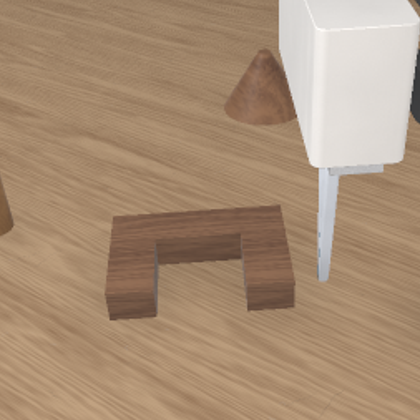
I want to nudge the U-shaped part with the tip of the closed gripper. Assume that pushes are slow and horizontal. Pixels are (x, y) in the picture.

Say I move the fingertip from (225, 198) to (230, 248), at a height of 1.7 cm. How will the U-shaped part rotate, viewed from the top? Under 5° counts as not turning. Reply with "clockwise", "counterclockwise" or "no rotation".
clockwise
